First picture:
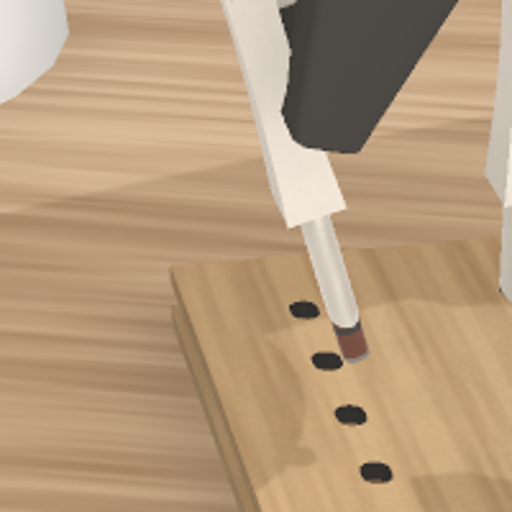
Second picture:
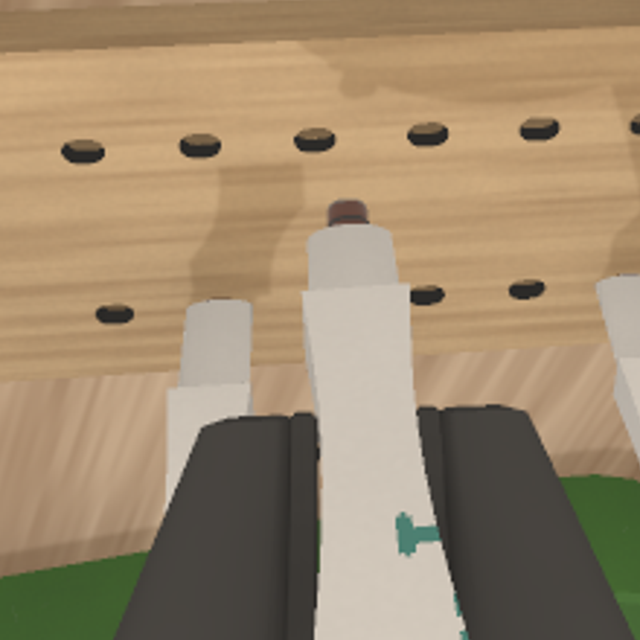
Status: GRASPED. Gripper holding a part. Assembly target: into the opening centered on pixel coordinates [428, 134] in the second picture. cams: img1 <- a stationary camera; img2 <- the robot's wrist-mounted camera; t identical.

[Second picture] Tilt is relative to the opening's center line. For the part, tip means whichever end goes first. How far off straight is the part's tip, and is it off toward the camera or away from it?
16°, away from the camera

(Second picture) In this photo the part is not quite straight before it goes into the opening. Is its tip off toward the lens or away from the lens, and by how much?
Away from the lens, 16°

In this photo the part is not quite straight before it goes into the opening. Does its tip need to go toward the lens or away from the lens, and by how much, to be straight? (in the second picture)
Toward the lens, 16°

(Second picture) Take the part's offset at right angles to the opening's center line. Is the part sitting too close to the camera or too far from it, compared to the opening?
Too close

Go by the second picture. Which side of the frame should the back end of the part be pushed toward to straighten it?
Left

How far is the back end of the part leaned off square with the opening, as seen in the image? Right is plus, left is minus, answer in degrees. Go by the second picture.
2°

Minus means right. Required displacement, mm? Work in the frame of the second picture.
-9 mm

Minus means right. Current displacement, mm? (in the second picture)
9 mm
